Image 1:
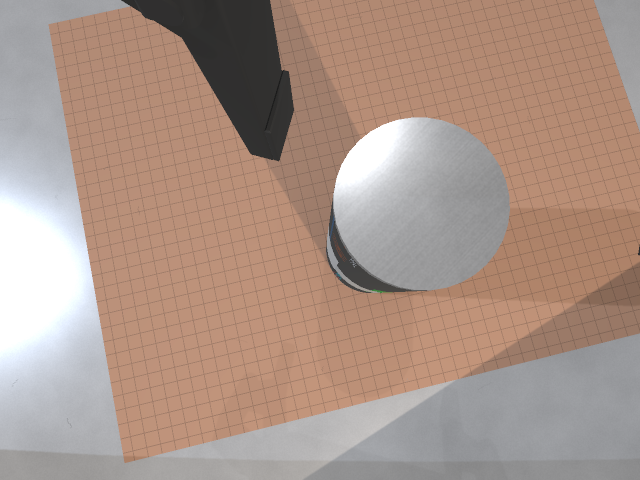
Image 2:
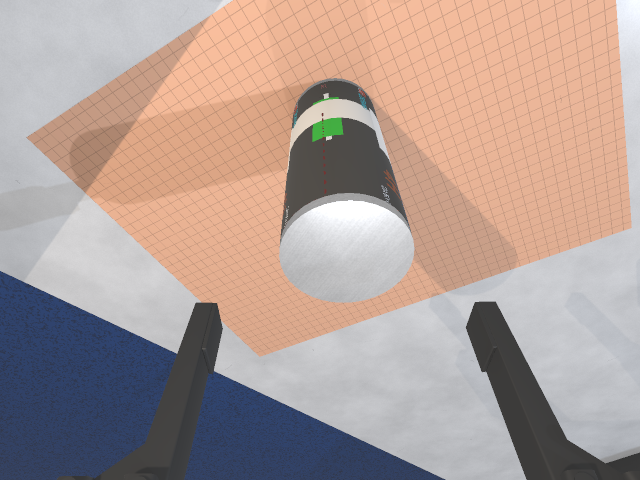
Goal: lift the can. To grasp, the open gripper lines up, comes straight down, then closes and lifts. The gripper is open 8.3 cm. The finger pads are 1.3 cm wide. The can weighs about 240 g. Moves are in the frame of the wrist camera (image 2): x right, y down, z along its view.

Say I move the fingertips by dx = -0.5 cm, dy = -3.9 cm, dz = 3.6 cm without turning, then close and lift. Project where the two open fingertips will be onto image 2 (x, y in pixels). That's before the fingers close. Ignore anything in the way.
(229, 207) and (426, 207)

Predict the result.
It's held firmly, and lifts cleanly.

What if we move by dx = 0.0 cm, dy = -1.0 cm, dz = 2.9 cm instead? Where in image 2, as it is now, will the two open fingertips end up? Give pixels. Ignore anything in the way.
(237, 278) and (443, 277)

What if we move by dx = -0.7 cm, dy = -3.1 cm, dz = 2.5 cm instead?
(218, 224) and (429, 224)

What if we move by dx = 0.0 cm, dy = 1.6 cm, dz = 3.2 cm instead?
(239, 340) and (440, 339)

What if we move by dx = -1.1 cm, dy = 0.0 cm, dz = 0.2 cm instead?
(189, 314) and (434, 313)
